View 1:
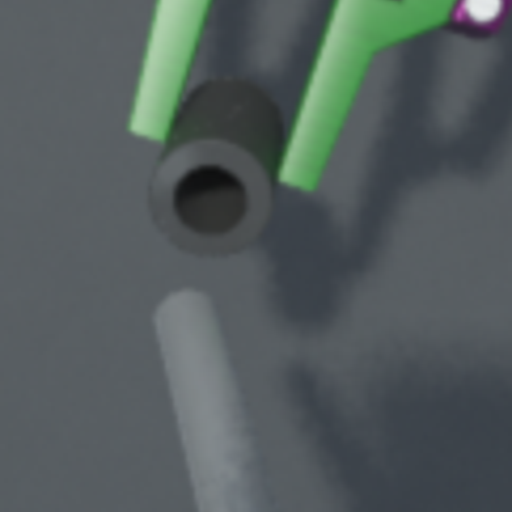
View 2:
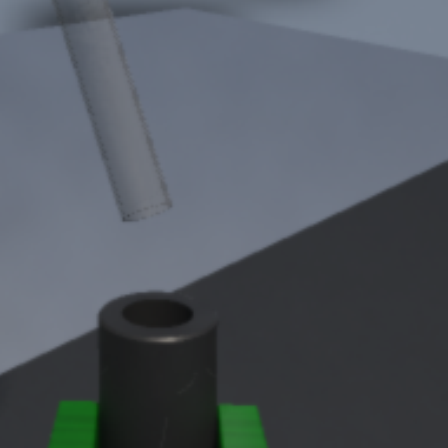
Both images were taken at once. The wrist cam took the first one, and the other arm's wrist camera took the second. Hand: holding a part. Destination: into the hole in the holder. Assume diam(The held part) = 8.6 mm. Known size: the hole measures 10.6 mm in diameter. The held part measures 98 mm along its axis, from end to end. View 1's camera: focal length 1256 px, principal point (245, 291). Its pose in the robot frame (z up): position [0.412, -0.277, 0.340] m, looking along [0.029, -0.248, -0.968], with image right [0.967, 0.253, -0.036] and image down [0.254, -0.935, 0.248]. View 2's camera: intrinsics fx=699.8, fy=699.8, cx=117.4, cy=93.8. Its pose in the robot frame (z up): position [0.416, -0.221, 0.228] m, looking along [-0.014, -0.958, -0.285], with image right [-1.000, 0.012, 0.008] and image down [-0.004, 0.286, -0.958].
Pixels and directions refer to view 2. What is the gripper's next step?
Tilt the part's back end 17° right and 4° to the near side, pivoting on its tip. Move the part 1.6 mm right and 12.4 mm to the near side. Then slide it straight in.
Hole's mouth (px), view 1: (210, 200)
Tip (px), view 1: (186, 316)
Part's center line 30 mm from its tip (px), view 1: (226, 466)
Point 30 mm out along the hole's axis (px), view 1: (184, 292)
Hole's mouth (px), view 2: (157, 312)
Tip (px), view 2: (147, 212)
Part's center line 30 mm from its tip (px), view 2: (91, 37)
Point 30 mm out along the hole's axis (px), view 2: (157, 109)
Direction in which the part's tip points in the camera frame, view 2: [0.30, 0.95, 0.00]
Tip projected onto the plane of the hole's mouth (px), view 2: (147, 282)
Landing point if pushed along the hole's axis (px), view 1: (196, 280)
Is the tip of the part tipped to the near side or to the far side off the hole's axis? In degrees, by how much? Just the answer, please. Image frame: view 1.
Near side, 5°
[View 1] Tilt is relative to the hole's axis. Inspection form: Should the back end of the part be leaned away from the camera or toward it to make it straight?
The back end should be leaned 5° toward the camera.
